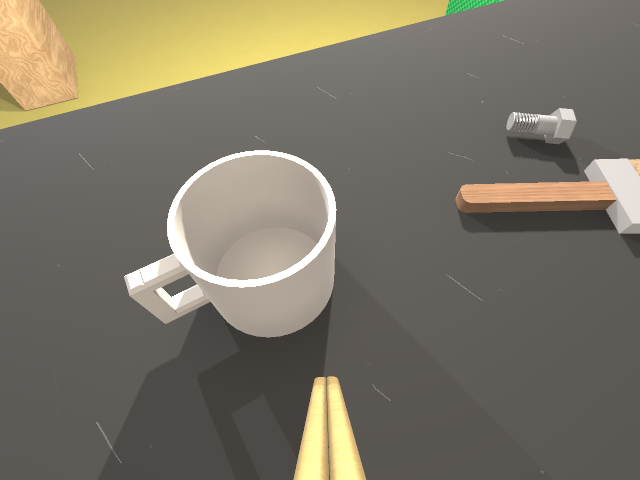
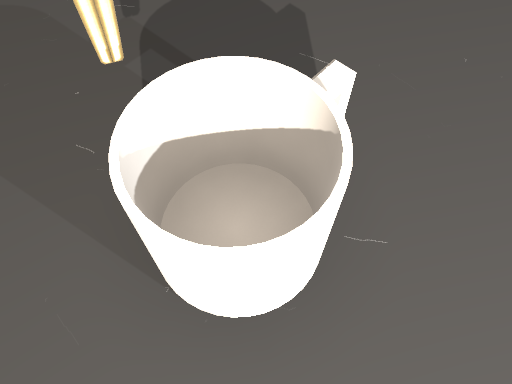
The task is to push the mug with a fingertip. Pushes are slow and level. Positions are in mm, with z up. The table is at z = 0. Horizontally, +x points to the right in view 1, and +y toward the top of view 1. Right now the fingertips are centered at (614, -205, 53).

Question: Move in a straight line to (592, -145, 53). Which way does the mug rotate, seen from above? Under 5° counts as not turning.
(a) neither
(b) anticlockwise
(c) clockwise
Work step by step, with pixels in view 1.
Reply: The push goes from (326, 380) to (284, 261).
In view 1, it goes mostly up.
The center of mass is at (257, 258). Projected to the push's height, it's at (250, 239).
The push's line passes right of the center of mass.
Pushing up, right of the center of mass, turns it counterclockwise.
Answer: b
